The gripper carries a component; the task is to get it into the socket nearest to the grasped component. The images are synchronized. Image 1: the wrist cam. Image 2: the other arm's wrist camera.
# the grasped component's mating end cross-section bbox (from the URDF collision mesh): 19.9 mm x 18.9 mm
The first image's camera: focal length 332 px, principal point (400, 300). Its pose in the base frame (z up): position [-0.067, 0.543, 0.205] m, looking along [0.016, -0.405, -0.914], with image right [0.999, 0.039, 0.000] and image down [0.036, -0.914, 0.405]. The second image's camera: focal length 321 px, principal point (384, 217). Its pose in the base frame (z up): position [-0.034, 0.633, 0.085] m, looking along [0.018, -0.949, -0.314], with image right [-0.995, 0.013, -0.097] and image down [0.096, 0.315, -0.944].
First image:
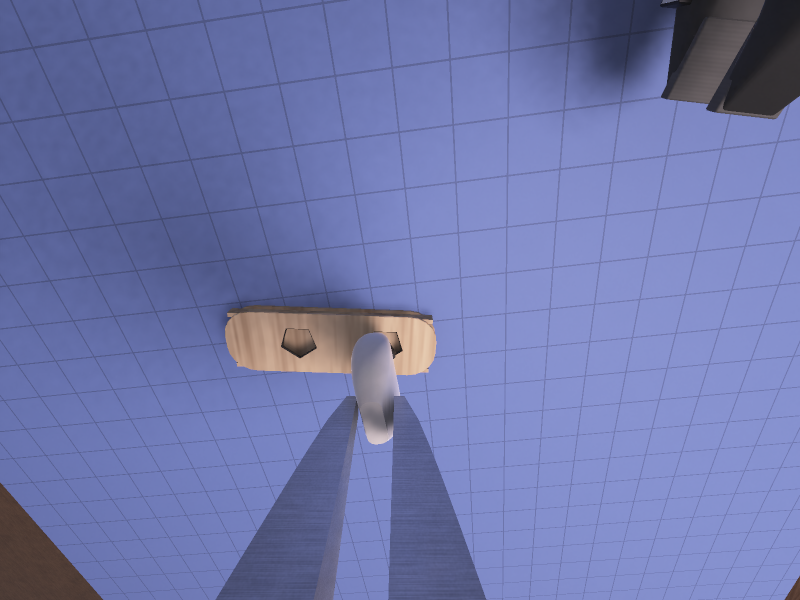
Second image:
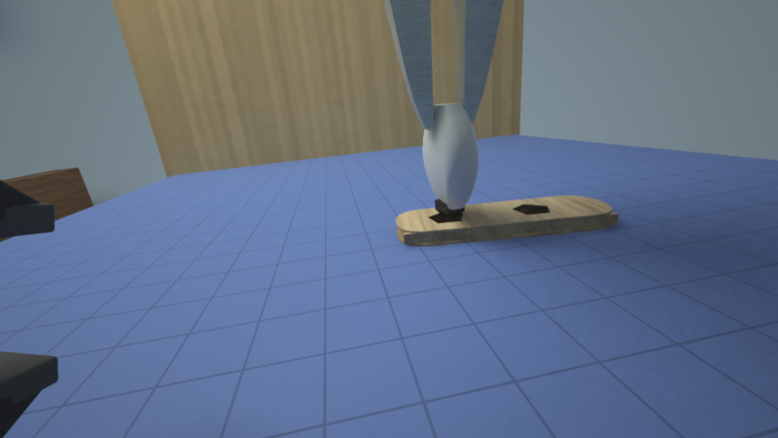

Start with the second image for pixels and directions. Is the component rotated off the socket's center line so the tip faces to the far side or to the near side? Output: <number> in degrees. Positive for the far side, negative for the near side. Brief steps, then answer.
If it were straight, the component would be seen about 71° from end-on
It's seen about 69° from end-on
Its rear end leans 71 - 69 = 2° to the near side, so its tip points to the far side
=> 2
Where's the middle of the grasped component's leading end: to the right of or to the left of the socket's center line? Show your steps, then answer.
Tip at (451, 215), socket at (446, 217)
Gap along the axis ≈ 0.8 mm
Pushed straight in, it lands at (451, 216)
Its miss has a component of 4.7 px right
Scale that way ≈ 1.48 px/mm
Offset = 4.7 / 1.48 = 3.2 mm
=> Right
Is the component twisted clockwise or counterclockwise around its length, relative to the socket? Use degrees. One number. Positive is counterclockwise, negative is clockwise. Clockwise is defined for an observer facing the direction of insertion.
11
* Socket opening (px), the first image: (385, 345)
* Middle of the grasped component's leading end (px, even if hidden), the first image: (380, 345)
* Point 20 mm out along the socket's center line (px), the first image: (383, 362)
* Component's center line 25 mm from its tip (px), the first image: (378, 366)
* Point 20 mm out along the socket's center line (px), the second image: (445, 189)
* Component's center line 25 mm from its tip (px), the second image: (449, 180)
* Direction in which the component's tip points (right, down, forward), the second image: [0.11, 0.93, 0.34]
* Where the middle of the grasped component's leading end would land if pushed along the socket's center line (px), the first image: (380, 345)
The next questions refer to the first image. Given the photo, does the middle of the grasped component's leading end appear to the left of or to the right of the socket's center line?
Left
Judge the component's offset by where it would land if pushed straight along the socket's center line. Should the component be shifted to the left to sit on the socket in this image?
No
